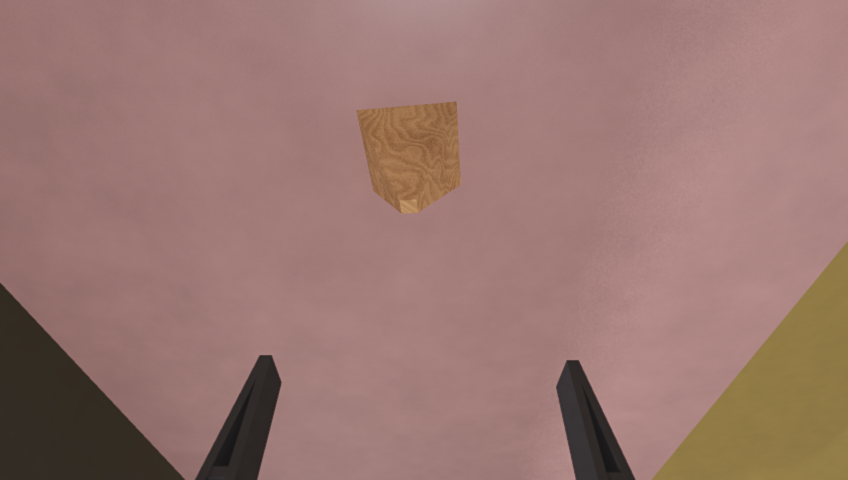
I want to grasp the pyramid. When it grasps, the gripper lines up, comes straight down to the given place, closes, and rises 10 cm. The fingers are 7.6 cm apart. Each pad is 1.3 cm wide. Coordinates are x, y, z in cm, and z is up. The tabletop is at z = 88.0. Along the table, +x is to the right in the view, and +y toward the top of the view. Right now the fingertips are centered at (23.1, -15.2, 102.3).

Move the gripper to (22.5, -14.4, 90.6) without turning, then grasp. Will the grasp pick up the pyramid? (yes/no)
no

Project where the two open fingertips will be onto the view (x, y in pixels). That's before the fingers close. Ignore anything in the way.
(323, 124) and (495, 127)

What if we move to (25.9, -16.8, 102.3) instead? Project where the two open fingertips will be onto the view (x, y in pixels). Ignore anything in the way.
(384, 400) and (645, 404)
